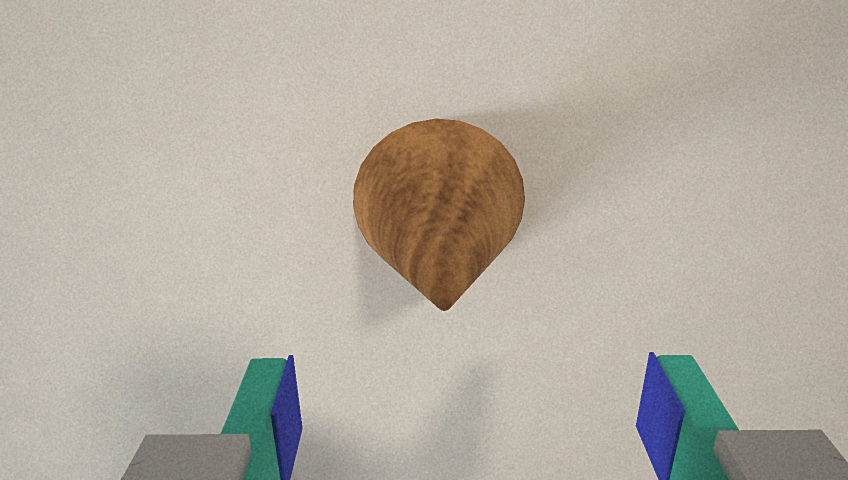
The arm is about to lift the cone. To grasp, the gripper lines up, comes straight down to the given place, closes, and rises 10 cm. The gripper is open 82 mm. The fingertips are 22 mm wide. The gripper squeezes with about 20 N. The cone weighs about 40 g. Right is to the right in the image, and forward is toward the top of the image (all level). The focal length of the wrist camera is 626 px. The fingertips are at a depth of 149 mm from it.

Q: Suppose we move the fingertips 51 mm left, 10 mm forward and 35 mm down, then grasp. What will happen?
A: A finger hits the cone on the way in.

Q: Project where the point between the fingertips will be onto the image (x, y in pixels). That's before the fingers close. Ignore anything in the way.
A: (280, 281)

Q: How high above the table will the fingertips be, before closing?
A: 50 mm

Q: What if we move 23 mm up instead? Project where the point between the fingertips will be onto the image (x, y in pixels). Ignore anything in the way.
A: (477, 467)

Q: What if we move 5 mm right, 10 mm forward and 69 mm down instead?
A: (473, 229)
